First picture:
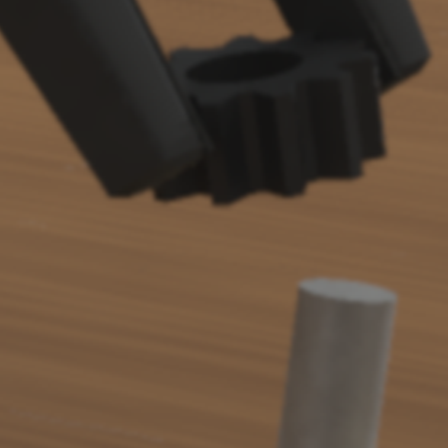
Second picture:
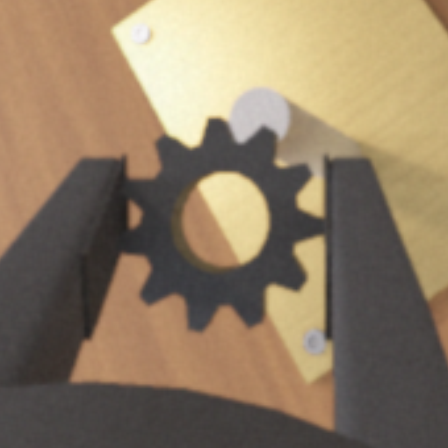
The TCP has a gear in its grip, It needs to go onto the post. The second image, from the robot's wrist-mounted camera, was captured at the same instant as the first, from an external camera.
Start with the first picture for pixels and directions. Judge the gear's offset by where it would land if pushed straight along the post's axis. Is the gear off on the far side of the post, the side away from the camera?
Yes

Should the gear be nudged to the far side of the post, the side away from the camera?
No

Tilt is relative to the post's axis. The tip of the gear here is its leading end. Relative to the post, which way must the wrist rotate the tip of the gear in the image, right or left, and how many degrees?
Left, 14 degrees

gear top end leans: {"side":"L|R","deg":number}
{"side":"L","deg":14}

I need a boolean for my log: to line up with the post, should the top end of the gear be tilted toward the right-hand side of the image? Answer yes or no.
yes

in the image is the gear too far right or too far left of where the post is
too far left

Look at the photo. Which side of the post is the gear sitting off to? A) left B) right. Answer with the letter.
A

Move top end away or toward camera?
away
